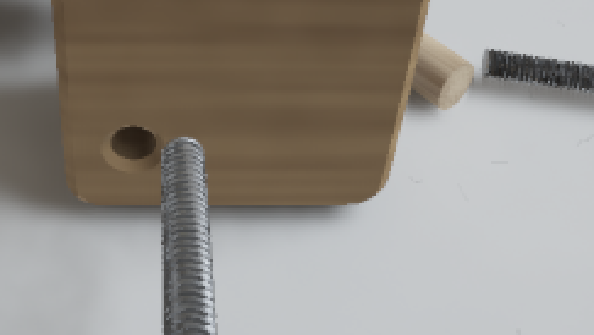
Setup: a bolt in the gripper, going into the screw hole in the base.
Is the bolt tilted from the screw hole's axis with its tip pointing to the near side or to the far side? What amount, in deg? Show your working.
If it were straight, the bolt would be seen about 43° from end-on
It's seen about 37° from end-on
Its back end leans 43 - 37 = 6° to the near side, so its tip points to the far side
=> 6° to the far side

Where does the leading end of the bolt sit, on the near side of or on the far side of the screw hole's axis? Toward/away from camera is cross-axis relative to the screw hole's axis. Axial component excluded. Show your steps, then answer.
Tip at (182, 153), screw hole at (133, 149)
Gap along the axis ≈ 10.2 mm
Pushed straight in, it lands at (180, 105)
Its miss has a component of 43.9 px to the near side
Scale that way ≈ 5.08 px/mm
Offset = 43.9 / 5.08 = 8.6 mm
=> Near side

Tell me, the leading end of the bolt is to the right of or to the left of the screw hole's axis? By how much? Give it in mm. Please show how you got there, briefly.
Tip at (182, 153), screw hole at (133, 149)
Gap along the axis ≈ 10.2 mm
Pushed straight in, it lands at (180, 105)
Its miss has a component of 48.0 px right
Scale that way ≈ 6.79 px/mm
Offset = 48.0 / 6.79 = 7.1 mm
=> 7.1 mm right

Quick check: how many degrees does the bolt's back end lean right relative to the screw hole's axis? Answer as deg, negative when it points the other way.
0

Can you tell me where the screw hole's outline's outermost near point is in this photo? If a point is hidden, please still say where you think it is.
(132, 132)

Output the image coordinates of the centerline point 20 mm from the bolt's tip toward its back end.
(186, 254)

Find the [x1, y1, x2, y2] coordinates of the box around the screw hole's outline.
[110, 132, 156, 165]

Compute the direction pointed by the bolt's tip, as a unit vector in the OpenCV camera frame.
[0.01, -0.58, 0.81]

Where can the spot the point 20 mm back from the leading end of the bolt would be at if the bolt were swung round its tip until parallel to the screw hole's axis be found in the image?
(187, 267)
